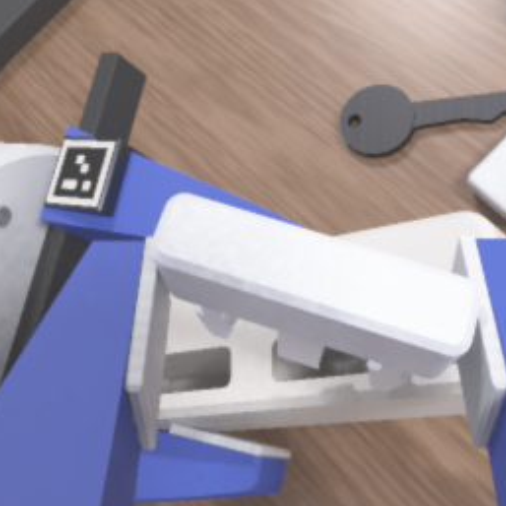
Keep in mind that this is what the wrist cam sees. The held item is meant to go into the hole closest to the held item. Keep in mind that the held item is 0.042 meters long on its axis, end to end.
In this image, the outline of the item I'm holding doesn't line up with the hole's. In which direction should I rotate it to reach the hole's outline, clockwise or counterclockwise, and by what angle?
Counterclockwise, 18°.
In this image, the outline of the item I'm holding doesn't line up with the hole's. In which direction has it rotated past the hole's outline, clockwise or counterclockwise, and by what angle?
Clockwise, 18°.
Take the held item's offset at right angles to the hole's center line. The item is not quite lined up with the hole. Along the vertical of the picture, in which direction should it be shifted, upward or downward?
Upward
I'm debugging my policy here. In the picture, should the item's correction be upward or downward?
Upward
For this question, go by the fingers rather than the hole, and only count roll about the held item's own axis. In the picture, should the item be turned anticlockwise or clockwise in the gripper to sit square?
anticlockwise
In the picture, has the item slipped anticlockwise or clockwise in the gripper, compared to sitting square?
clockwise
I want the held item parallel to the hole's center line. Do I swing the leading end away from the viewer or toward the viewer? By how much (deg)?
30 degrees toward
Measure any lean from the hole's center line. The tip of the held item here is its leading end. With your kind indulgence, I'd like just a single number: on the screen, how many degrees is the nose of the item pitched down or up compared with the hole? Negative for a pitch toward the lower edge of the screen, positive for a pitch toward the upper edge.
-11°
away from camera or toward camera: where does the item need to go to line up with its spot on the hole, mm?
toward camera, 4.3 mm
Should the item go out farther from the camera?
No
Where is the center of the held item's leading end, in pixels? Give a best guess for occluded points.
(303, 345)
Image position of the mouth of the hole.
(359, 350)
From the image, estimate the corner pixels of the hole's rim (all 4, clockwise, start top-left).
(271, 339), (456, 314), (461, 363), (271, 383)
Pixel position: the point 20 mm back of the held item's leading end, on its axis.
(307, 315)
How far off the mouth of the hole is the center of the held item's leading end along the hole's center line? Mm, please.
9.9 mm
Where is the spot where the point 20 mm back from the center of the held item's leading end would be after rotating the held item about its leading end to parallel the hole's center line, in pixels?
(228, 320)
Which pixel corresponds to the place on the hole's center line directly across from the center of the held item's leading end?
(330, 340)
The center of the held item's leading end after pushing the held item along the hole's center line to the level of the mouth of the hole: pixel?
(333, 354)
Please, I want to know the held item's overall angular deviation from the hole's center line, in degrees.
32
